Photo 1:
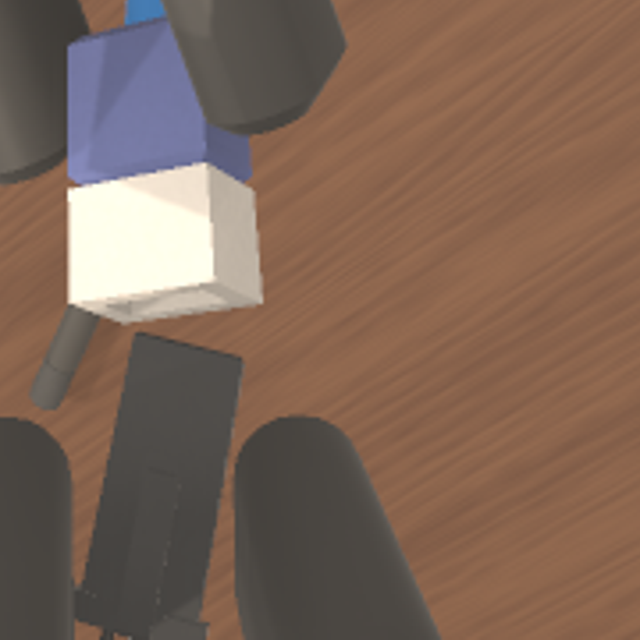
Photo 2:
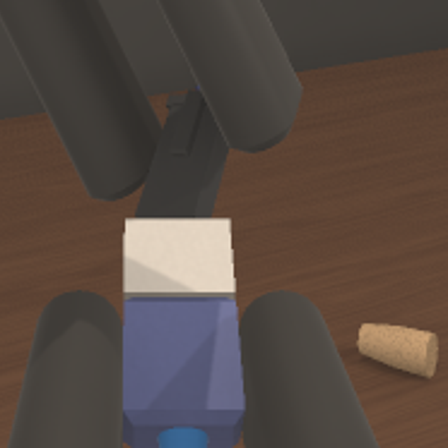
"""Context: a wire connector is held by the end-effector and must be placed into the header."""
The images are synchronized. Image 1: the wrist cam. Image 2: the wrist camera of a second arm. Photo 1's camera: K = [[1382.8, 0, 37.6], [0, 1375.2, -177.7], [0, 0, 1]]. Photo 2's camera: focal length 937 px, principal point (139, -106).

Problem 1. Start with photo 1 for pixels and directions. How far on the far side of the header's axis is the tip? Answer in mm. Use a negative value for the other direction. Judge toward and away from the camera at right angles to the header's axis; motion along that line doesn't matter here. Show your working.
Photo 1: tip at (190, 345), header at (166, 303)
Photo 2: tip at (169, 227), header at (176, 238)
Let g be the gap along the axis, d the offset away from photo 1's camera, and s the offset to the right in photo 1
s ≈ 1.8 mm
In photo 1 it looks 3.3 mm out along the axis: 0.97 g + 0.22 d = 3.3
In photo 2 it looks 1.4 mm out along the axis: 0.86 g - 0.46 d - 0.21 s = 1.4
Solving: g = 3.0 mm, d = 1.8 mm
Answer: 1.8

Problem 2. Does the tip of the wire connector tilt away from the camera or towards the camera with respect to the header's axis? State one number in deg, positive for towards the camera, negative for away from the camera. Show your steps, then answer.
If it were straight, the wire connector would be seen about 79° from end-on
It's seen about 86° from end-on
Its rear end leans 86 - 79 = 7° away from the camera, so its tip points towards the camera
Answer: 7

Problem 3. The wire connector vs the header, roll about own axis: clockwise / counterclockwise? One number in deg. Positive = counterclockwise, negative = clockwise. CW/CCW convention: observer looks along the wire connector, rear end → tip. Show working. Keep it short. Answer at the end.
Across its tip, its midline runs from (137, 332) to (245, 359)
Matched to the header, that would run from (144, 335) to (239, 356)
So it's rolled about 25° clockwise
Answer: -25

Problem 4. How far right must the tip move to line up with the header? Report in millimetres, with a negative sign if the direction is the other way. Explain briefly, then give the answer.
Tip at (190, 345), header at (166, 303)
Gap along the axis ≈ 3.0 mm
Pushed straight in, it lands at (188, 308)
Its miss has a component of 21.9 px right
Scale that way ≈ 12.11 px/mm
Offset = 21.9 / 12.11 = 1.8 mm
Answer: -1.8

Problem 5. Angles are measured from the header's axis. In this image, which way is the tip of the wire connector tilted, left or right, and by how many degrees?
Right, 15 degrees

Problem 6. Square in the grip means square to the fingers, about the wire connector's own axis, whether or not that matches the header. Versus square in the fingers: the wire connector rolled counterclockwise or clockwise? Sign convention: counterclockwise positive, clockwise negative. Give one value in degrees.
7
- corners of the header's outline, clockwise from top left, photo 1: (103, 305), (203, 290), (229, 302), (131, 316)
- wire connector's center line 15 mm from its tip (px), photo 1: (152, 544)
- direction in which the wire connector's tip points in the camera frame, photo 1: [0.24, -0.89, 0.39]
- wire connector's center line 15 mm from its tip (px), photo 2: (196, 137)
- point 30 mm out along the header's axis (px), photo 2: (170, 60)
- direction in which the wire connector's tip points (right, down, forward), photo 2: [-0.28, 0.62, -0.74]
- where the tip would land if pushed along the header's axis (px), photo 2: (170, 248)

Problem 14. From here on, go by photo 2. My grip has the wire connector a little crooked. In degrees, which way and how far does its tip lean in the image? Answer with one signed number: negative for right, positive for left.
16°
